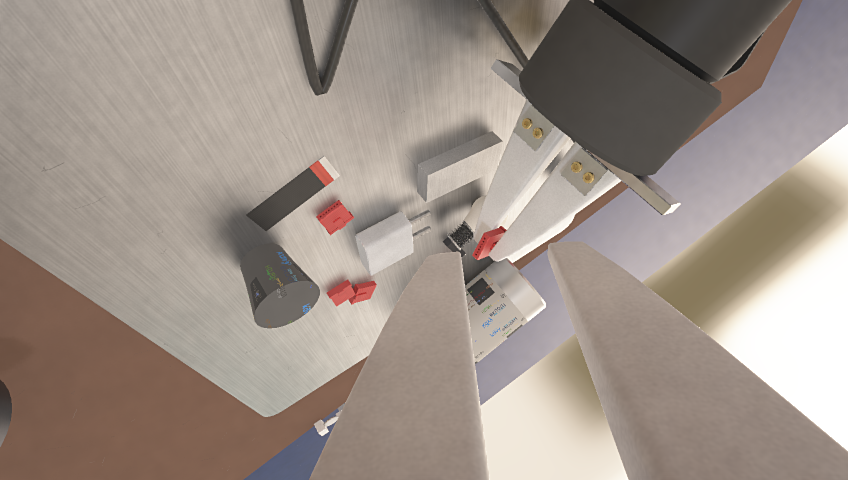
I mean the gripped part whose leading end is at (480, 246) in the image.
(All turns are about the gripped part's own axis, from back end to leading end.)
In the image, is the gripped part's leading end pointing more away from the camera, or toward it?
Toward
